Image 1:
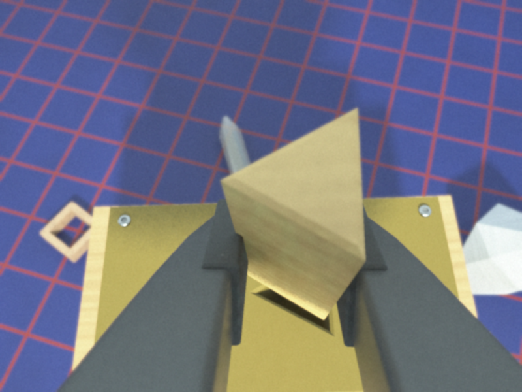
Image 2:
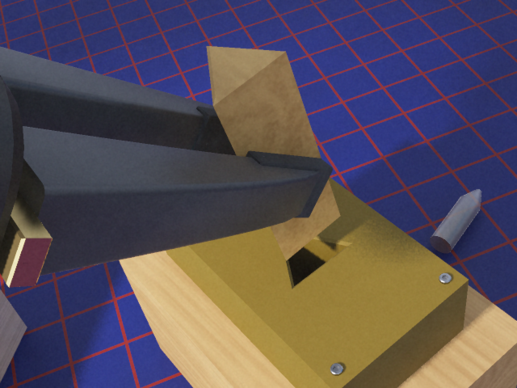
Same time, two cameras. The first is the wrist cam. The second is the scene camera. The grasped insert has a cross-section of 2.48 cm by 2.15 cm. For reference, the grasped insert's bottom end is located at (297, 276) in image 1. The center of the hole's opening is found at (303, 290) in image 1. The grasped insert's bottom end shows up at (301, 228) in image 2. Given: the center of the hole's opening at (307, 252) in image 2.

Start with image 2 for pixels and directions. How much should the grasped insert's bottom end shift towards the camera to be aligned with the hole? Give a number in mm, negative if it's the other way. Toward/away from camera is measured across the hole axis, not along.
2
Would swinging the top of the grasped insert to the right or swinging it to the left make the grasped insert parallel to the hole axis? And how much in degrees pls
right, 8 degrees
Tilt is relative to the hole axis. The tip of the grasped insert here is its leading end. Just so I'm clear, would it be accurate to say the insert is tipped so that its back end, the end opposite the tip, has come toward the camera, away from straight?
Yes
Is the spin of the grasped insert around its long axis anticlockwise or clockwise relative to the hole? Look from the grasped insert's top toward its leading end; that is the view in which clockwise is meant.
clockwise
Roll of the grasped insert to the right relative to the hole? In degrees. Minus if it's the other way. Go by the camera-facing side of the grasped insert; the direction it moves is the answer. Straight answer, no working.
-2
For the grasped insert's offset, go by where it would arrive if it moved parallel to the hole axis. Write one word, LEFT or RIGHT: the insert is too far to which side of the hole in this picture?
LEFT
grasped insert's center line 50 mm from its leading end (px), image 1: (305, 229)
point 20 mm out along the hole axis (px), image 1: (307, 267)
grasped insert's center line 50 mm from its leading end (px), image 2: (262, 135)
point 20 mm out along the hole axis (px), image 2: (301, 216)
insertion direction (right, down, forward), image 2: [0.15, 0.67, 0.72]
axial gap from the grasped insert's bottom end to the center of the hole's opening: 11 mm
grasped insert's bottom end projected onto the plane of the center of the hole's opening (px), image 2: (304, 248)
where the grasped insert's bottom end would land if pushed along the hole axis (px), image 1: (296, 288)
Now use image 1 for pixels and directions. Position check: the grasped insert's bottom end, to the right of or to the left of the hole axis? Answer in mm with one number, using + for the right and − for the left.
-2
